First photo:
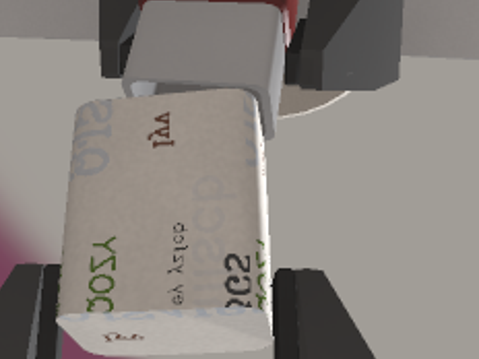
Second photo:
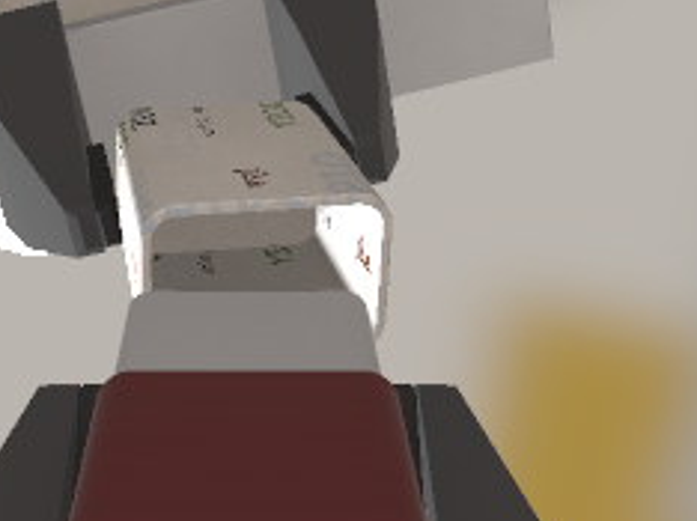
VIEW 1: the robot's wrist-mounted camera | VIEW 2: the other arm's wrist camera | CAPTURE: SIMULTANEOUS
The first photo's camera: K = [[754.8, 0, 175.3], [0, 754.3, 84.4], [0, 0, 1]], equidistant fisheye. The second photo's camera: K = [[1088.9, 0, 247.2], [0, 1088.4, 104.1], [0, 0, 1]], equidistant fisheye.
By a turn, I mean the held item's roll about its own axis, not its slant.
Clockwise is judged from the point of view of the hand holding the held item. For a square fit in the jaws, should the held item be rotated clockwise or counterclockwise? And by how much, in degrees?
Clockwise, 11.4°

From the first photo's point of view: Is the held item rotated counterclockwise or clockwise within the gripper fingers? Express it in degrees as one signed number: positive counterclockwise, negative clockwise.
11.4

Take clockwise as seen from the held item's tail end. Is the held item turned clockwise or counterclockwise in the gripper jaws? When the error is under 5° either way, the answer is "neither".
Counterclockwise

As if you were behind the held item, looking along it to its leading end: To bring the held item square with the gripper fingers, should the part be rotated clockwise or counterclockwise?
Clockwise

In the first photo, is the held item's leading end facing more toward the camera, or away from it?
Away
